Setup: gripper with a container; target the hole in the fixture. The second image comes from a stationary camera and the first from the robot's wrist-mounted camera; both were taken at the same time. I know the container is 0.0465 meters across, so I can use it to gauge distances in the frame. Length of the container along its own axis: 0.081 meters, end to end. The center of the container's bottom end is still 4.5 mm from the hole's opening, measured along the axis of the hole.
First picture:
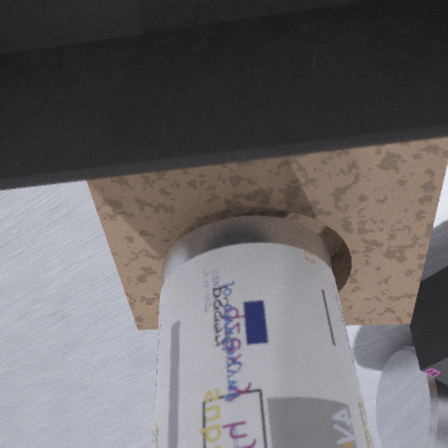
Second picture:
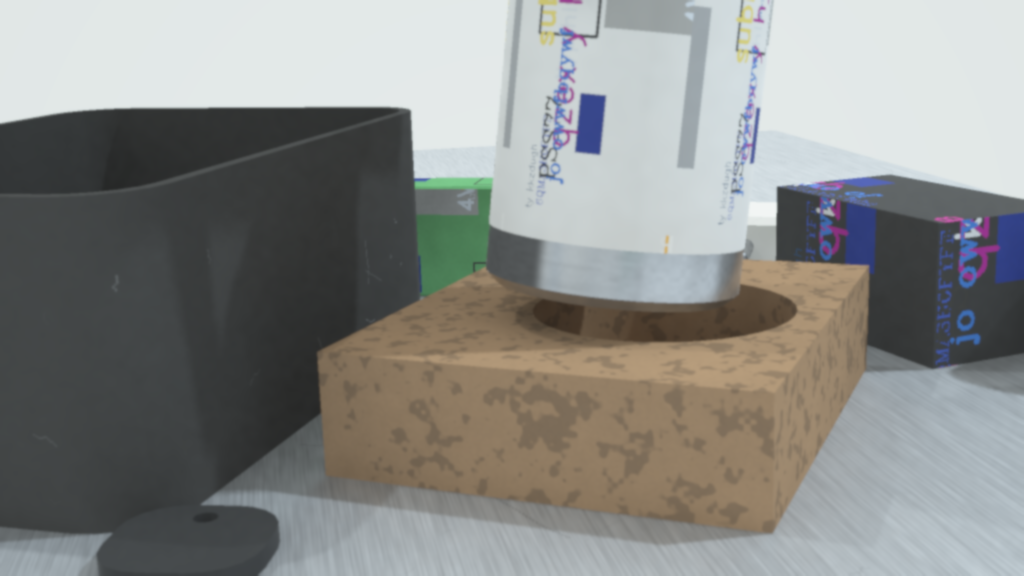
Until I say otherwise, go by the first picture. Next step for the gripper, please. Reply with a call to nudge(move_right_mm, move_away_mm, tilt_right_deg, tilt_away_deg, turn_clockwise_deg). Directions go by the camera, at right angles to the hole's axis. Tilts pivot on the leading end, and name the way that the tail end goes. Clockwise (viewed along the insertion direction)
nudge(6.9, 7.8, -6, -5, 0)
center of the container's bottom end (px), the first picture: (245,263)
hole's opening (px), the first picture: (269,268)
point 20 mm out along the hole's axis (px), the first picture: (269,328)
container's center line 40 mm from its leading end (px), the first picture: (259,411)
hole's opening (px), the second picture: (663,307)
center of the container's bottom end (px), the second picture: (610,288)
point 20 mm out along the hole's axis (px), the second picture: (662,201)
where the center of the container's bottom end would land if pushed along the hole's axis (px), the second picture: (610,312)
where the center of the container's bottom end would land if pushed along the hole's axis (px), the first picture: (246,251)
